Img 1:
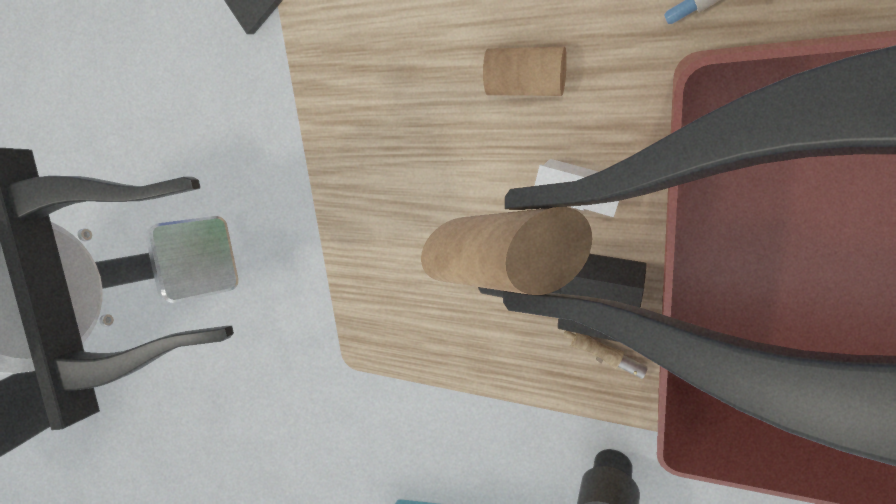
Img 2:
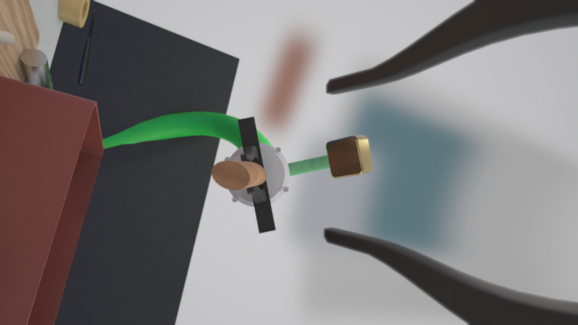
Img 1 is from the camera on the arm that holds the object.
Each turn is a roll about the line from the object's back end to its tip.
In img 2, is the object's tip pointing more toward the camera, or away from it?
toward

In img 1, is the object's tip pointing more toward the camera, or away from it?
away

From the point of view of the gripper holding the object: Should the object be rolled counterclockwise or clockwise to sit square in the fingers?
clockwise
